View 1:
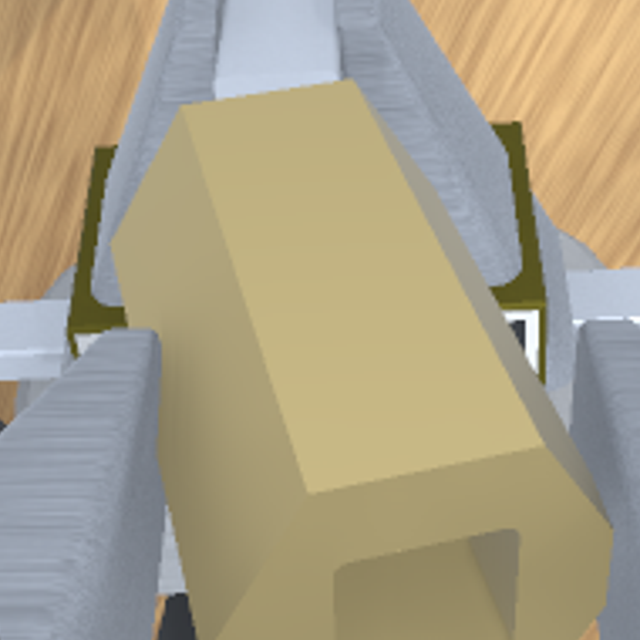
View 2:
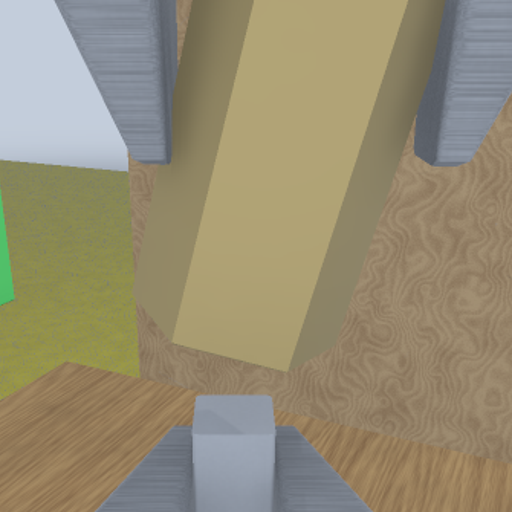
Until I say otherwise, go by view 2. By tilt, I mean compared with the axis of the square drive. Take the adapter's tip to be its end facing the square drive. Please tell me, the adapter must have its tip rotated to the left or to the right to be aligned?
To the right.

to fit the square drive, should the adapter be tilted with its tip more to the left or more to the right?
right

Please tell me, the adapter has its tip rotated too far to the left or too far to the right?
Too far to the left.

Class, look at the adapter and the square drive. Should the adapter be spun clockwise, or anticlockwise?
anticlockwise

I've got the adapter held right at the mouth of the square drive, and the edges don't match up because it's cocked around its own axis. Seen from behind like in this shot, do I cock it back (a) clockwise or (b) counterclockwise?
b
